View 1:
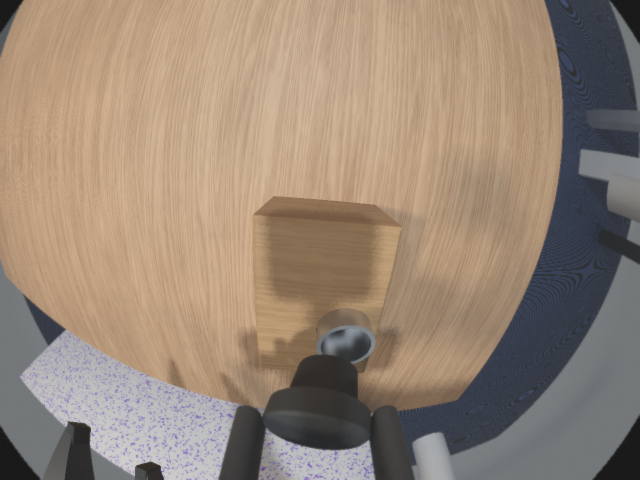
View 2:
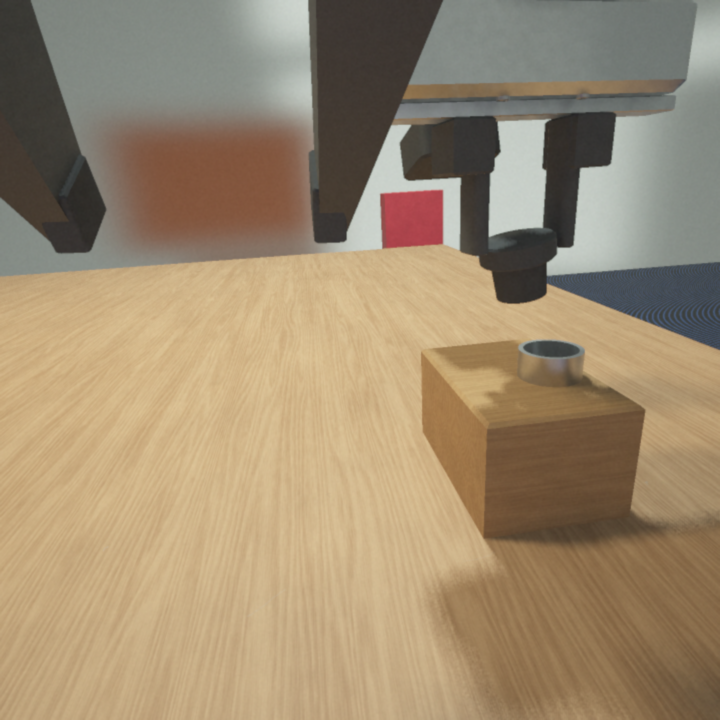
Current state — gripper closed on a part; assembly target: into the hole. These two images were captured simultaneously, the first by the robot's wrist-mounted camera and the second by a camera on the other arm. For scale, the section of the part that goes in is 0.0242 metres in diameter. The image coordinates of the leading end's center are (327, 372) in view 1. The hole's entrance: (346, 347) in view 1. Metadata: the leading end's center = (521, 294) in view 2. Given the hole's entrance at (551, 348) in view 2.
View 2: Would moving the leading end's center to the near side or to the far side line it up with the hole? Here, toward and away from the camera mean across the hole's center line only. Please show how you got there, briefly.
View 2: leading end at (521, 294), hole at (551, 348)
View 1: leading end at (327, 372), hole at (346, 347)
Let g be the gap along the axis, d the offset away from view 2's camera, and s the offset to the right in view 2
s ≈ -14.6 mm
In view 2 it looks 24.4 mm out along the axis: 0.95 g + 0.31 d + 0.01 s = 24.4
In view 1 it looks 9.1 mm out along the axis: 0.73 g - 0.51 d + 0.46 s = 9.1
Solving: g = 24.5 mm, d = 4.1 mm
Answer: Near side
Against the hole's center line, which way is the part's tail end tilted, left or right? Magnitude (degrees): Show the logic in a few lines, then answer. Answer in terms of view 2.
Leading end at (521, 294)
20 mm back along its center line: (517, 253)
If it were straight, that would be at (523, 251)
The difference has a component of 6.2 px left
At about 2.31 px/mm, that's 6.2 / 2.31 = 2.7 mm
Its tail end leans asin(2.7 / 20) = 8° that way, so its leading end points right
Answer: Left, 8°
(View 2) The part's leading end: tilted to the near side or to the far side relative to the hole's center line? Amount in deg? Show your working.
If it were straight, the part would be seen about 78° from end-on
It's seen about 70° from end-on
Its tail end leans 78 - 70 = 8° to the near side, so its leading end points to the far side
Answer: Far side, 8°
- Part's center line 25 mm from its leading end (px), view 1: (315, 430)
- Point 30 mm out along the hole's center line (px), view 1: (353, 397)
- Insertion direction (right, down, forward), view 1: [0.00, -0.30, 0.95]
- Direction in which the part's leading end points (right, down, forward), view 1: [0.19, -0.34, 0.92]
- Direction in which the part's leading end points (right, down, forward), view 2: [0.23, 0.88, 0.41]
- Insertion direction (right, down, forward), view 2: [0.06, 0.94, 0.33]
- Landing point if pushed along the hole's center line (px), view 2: (518, 344)
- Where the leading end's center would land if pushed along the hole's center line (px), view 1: (325, 331)
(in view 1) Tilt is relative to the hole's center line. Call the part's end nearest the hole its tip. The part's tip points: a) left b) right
b
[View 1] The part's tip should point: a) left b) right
a
